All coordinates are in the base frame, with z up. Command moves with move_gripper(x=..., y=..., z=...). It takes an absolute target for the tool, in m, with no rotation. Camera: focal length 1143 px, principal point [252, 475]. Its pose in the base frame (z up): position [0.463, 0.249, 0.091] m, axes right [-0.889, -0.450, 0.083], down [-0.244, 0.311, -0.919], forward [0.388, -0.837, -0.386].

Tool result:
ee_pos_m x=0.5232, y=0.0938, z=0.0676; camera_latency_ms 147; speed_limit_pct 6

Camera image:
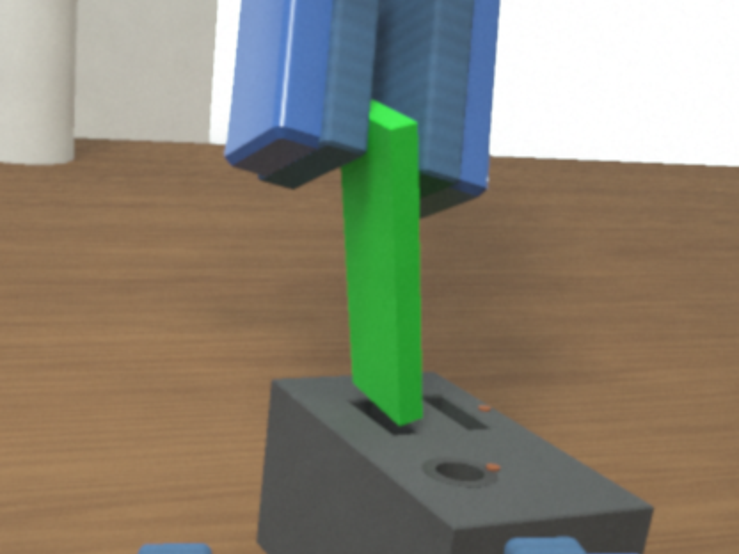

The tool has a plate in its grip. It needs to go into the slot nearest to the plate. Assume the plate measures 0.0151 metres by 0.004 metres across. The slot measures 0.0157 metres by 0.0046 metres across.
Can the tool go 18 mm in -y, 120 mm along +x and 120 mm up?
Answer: move_gripper(x=0.6432, y=0.0758, z=0.1876)
